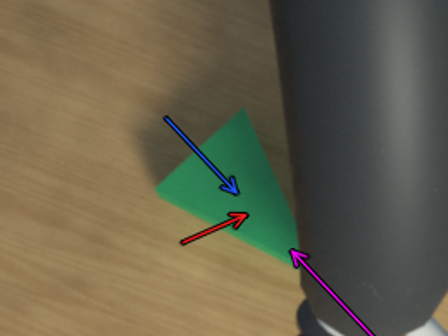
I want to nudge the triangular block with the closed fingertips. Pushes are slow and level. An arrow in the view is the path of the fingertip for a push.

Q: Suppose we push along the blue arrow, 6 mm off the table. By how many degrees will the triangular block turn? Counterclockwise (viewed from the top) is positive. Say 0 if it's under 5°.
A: 0
